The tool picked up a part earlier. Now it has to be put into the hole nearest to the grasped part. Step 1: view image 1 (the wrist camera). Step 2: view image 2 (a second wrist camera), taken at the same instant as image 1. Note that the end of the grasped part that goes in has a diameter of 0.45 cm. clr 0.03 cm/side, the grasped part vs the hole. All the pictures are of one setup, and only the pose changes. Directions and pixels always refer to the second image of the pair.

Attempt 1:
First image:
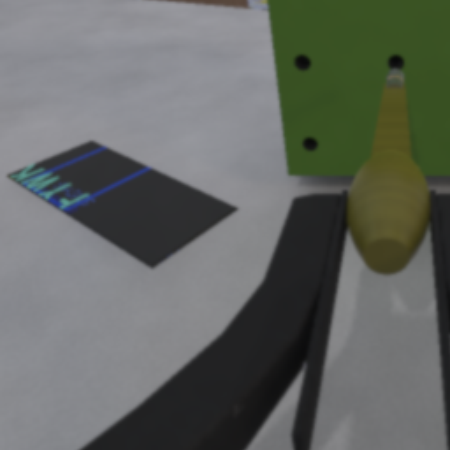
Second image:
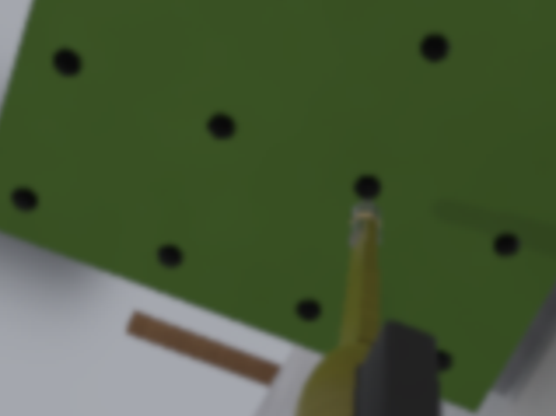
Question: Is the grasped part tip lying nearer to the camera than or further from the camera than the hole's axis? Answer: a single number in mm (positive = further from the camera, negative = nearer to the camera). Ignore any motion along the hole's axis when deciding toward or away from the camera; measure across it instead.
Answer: 0
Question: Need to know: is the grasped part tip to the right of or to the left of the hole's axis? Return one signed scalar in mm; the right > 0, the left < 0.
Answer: 0
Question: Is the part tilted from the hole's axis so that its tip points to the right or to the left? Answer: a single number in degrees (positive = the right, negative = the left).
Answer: 0
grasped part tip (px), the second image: [366, 213]
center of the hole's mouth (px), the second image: [367, 187]
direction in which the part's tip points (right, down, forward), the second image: [0.02, -0.41, 0.91]
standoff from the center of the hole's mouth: 11 mm

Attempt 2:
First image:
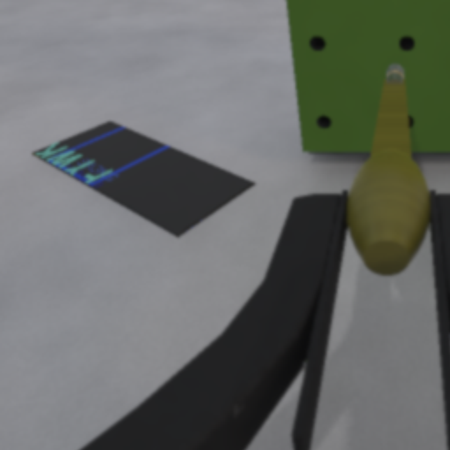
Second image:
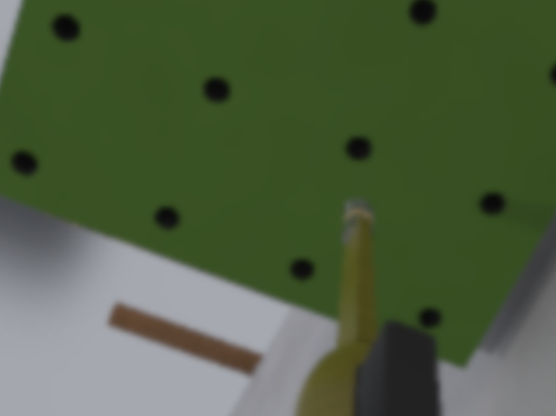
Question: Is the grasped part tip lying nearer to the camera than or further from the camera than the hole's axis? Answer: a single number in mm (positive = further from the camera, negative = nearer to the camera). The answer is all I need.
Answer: 4
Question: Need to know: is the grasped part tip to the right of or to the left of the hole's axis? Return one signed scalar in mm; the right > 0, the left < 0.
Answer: 0
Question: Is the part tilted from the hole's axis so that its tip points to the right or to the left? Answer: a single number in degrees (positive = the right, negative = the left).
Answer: 0
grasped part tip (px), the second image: [358, 209]
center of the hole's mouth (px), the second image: [358, 148]
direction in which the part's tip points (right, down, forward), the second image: [-0.01, -0.42, 0.91]
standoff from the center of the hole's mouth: 19 mm
